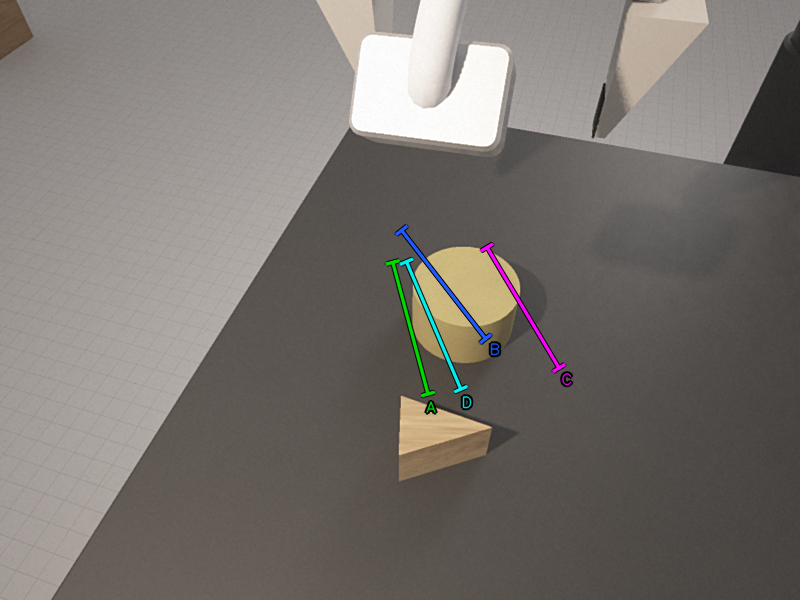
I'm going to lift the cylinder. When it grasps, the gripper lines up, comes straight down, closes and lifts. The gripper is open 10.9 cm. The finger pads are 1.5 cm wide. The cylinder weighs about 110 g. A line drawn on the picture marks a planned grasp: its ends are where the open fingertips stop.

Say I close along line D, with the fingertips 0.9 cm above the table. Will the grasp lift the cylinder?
Yes
